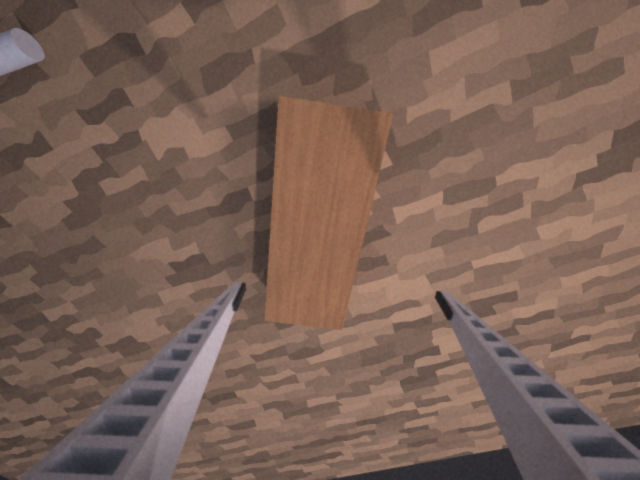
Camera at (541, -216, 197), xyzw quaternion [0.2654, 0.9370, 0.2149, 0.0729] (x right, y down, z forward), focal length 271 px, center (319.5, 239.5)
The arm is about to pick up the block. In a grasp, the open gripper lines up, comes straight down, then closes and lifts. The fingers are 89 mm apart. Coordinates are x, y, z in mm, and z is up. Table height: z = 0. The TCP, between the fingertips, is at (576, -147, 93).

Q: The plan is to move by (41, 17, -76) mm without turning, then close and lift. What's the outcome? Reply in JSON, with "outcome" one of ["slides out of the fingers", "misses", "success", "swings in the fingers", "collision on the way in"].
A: {"outcome": "success"}

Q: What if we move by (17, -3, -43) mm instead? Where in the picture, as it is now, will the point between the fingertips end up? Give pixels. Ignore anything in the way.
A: (311, 257)

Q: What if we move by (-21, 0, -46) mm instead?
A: (367, 228)

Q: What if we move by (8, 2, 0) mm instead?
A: (329, 299)

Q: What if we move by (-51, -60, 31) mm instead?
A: (407, 102)

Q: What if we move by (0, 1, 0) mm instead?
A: (341, 291)

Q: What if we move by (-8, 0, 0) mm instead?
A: (355, 283)

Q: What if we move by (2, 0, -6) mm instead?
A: (336, 284)
